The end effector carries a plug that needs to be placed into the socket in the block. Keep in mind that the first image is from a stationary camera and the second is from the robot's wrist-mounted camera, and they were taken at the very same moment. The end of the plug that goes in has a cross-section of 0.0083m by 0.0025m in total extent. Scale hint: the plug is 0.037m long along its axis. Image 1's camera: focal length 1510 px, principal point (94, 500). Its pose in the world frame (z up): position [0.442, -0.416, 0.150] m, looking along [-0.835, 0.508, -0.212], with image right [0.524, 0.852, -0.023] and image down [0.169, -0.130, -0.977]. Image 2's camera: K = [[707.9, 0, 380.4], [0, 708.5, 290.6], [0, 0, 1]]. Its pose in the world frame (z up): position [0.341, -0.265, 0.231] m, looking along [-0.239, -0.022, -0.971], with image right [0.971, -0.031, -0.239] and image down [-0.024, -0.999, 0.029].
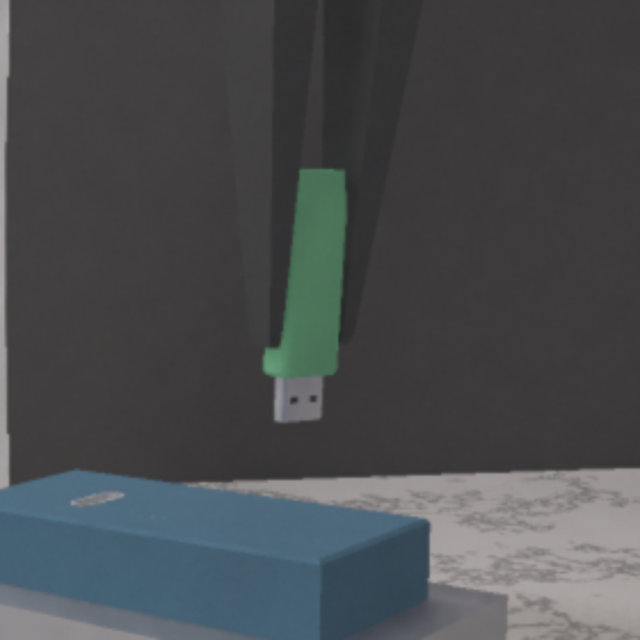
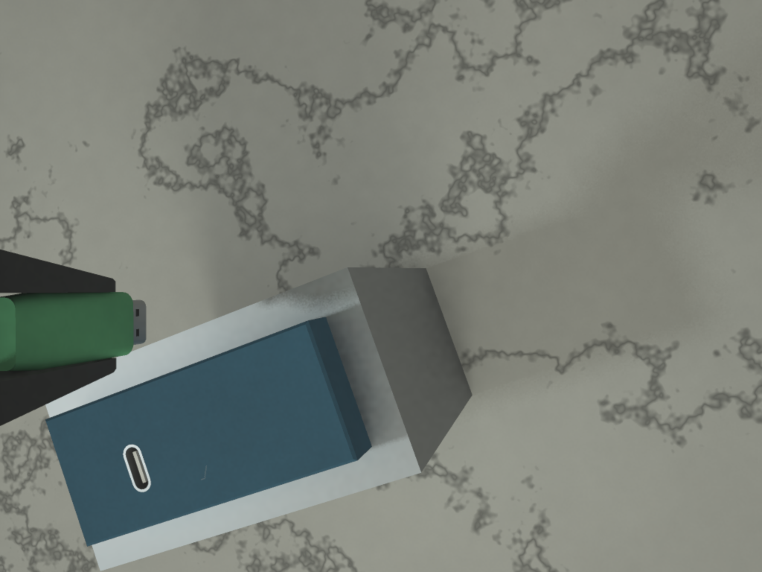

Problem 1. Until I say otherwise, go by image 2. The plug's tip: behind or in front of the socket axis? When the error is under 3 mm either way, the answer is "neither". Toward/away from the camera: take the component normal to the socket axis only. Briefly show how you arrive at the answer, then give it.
Image 2: tip at (140, 321), socket at (137, 468)
Image 1: tip at (297, 419), socket at (97, 499)
Let g be the gap along the axis, d the offset away from image 2's camera, and s the offset downward in image 2
s ≈ -27.2 mm
In image 2 it looks -10.7 mm out along the axis: 0.59 g + 0.8 d + 0.12 s = -10.7
In image 1 it looks 11.3 mm out along the axis: 0.98 g + 0.14 d - 0.15 s = 11.3
Solving: g = 9.7 mm, d = -16.5 mm
So: In front
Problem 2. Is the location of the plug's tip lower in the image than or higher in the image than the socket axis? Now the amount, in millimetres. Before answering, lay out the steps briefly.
Tip at (140, 321), socket at (137, 468)
Gap along the axis ≈ 9.7 mm
Pushed straight in, it lands at (168, 318)
Its miss has a component of 134.0 px toward the top of the picture
Scale that way ≈ 4.92 px/mm
Offset = 134.0 / 4.92 = 27.2 mm
So: 27.2 mm higher
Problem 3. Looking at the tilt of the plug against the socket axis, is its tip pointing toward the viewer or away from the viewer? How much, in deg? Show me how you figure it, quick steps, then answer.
If it were straight, the plug would be seen about 33° from end-on
It's seen about 30° from end-on
Its back end leans 33 - 30 = 3° toward the viewer, so its tip points away from the viewer
So: 3° away
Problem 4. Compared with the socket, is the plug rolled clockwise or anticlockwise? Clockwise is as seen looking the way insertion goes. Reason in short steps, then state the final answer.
Across its tip, its midline runs from (140, 300) to (141, 343)
Matched to the socket, that would run from (133, 301) to (147, 342)
So it's rolled about 20° clockwise
So: Clockwise
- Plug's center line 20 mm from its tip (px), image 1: (305, 286)
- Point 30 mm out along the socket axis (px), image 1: (92, 293)
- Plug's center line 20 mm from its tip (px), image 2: (75, 327)
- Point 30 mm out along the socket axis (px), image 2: (32, 517)
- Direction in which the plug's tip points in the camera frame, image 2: [0.19, 0.00, 0.98]
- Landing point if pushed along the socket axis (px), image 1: (297, 482)
